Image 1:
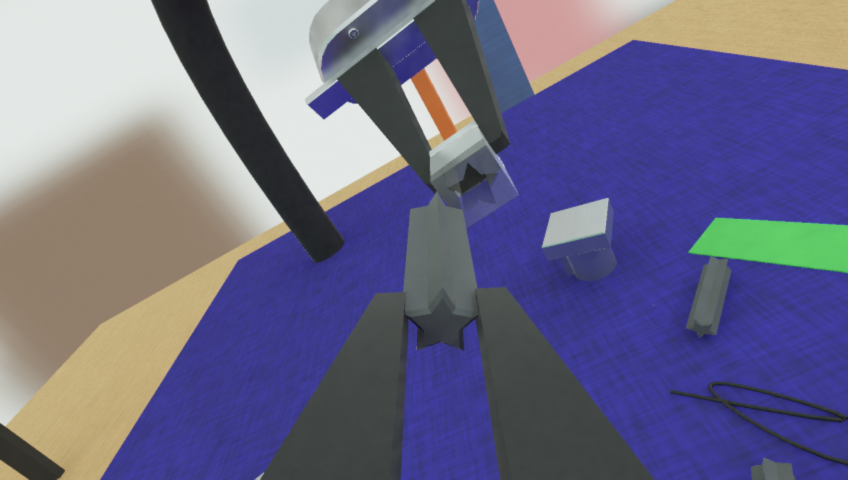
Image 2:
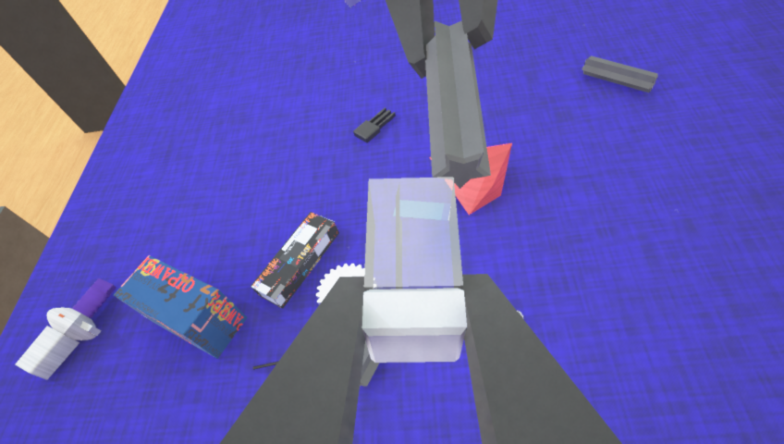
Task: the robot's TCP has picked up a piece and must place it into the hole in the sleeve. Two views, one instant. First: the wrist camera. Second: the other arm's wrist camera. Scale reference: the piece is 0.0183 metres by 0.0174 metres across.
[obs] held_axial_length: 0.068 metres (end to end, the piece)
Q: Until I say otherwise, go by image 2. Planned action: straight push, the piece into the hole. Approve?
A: No. Roll the piece 18.2° counterclockwise, as seen from its tail end. Shift the piece 16 mm left and 1 mm away from the camera. Then guide it straight in.
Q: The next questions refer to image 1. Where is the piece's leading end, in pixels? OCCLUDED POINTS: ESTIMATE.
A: (436, 216)
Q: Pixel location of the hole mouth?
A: (475, 188)
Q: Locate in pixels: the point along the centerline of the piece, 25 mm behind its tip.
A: (437, 246)
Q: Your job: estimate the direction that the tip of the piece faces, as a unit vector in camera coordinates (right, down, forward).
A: [0.00, -0.43, 0.90]
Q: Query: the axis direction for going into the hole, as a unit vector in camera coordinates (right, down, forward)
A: [-0.01, -0.44, 0.90]
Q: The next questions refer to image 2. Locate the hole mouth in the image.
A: (411, 202)
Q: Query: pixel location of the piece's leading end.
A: (462, 172)
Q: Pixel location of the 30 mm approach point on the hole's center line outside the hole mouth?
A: (410, 130)
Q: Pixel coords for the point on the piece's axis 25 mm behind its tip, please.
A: (456, 115)
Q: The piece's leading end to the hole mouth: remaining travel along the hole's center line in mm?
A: 9 mm
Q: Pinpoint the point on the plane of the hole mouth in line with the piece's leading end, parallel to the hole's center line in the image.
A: (464, 196)
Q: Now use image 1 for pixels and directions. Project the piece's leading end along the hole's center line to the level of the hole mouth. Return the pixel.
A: (435, 207)
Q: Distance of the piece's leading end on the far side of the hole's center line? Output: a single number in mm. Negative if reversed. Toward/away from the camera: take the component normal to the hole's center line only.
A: +4
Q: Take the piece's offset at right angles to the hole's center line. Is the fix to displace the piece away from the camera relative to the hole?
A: No
